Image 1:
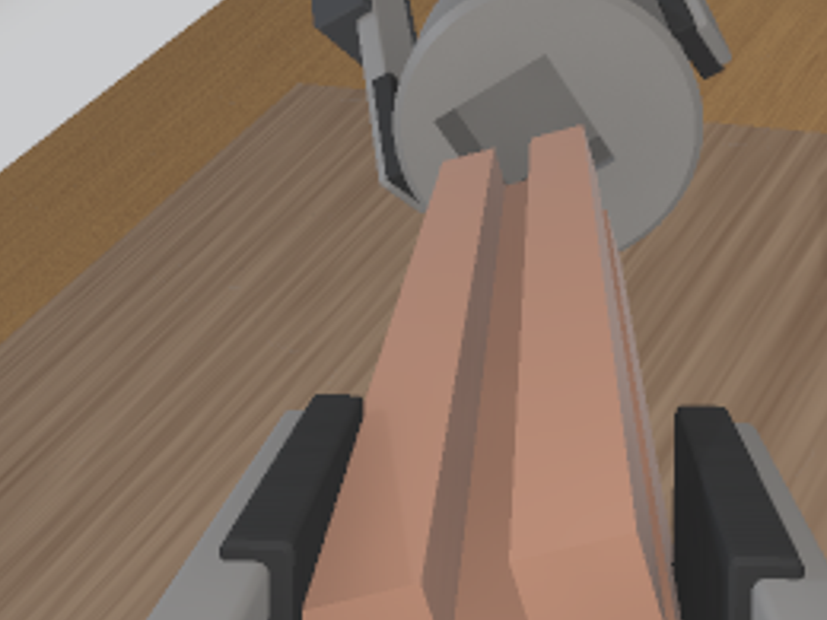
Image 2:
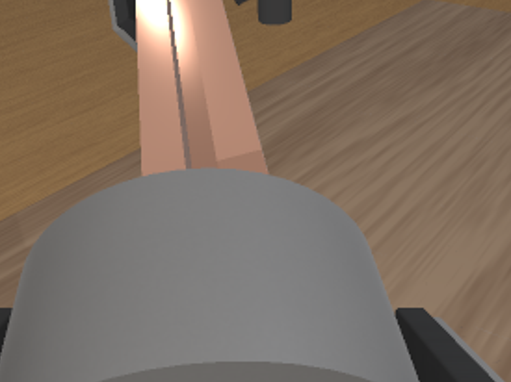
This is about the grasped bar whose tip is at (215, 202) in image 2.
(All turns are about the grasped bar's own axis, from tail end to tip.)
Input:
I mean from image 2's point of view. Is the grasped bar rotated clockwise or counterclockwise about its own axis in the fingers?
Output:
Clockwise
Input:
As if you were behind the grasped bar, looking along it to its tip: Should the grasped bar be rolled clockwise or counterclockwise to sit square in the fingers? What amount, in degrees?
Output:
17° clockwise
